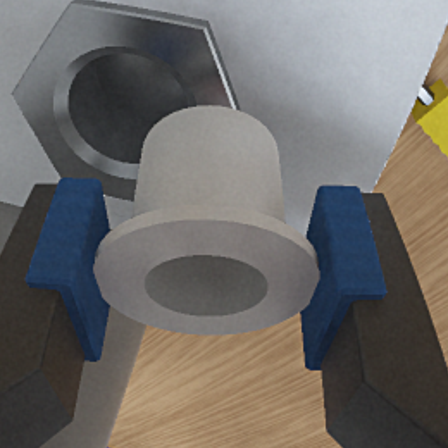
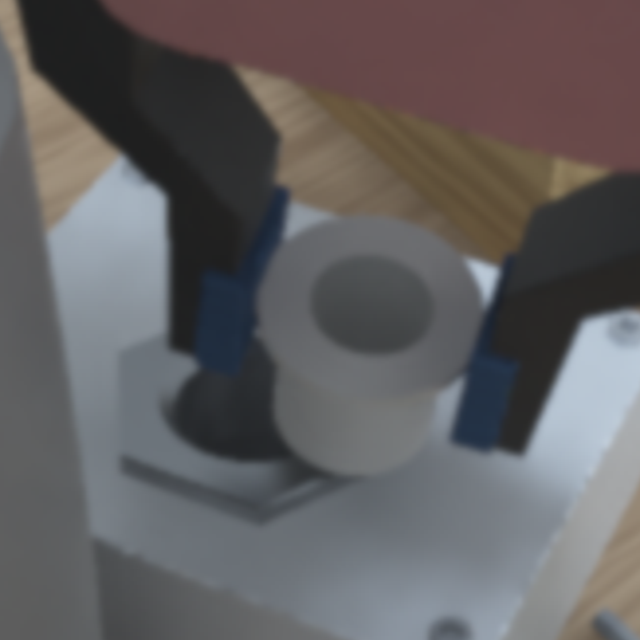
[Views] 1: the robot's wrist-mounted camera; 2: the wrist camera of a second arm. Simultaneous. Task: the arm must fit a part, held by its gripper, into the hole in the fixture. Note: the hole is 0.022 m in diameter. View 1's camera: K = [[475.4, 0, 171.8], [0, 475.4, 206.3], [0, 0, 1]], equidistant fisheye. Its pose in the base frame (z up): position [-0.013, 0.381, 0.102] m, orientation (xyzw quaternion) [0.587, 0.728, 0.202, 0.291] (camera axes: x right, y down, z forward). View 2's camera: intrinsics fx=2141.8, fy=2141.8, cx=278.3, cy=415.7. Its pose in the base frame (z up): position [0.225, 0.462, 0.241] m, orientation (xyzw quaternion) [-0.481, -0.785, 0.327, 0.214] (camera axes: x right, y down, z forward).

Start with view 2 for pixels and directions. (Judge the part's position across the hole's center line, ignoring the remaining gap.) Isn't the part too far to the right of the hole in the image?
Yes
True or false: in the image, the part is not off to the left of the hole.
True
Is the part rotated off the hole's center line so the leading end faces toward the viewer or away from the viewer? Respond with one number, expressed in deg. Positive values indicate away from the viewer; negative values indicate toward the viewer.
12
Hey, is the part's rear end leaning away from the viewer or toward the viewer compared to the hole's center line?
Toward
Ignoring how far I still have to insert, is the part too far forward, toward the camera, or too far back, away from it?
It's too far forward.
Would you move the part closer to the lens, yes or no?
No
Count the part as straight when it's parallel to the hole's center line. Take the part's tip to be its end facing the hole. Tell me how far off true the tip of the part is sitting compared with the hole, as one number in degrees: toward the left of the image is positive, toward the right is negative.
3°
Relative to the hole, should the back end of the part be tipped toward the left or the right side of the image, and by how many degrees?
Toward the left side, 3 degrees
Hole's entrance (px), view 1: [123, 117]
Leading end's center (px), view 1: [210, 158]
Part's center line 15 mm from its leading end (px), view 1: [207, 235]
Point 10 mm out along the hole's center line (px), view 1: [106, 149]
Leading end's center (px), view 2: [353, 408]
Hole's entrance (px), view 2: [251, 397]
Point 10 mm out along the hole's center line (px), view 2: [252, 344]
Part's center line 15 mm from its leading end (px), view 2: [364, 343]
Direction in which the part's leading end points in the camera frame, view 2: [-0.07, 0.56, 0.83]
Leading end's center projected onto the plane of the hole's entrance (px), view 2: [351, 437]
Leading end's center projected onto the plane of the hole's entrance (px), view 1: [214, 140]
